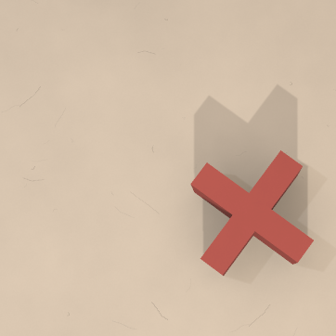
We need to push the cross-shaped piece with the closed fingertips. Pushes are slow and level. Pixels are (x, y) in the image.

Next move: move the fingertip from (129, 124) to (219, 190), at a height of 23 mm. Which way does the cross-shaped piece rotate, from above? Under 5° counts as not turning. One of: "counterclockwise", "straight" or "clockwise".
straight

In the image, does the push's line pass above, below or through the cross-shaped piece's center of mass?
Through it

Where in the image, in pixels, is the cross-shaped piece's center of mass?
(251, 215)
